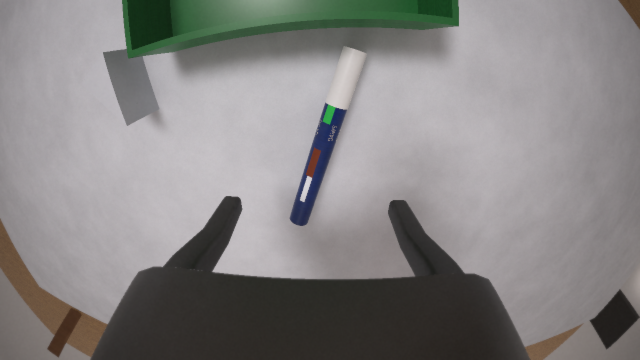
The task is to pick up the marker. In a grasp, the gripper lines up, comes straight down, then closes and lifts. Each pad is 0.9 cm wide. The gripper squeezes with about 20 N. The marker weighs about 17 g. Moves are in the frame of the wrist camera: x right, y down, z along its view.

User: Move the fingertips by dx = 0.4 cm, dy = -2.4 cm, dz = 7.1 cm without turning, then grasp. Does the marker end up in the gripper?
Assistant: No.

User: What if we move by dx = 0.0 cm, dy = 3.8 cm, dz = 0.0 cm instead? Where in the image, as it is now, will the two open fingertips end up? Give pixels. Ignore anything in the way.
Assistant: [245, 277] and [385, 280]

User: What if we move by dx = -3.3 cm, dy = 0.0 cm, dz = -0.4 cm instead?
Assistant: [180, 203] and [322, 209]

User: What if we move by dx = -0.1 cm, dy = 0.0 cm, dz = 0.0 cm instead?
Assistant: [239, 204] and [386, 208]

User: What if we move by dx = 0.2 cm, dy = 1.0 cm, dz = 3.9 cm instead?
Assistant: [262, 214] and [375, 217]
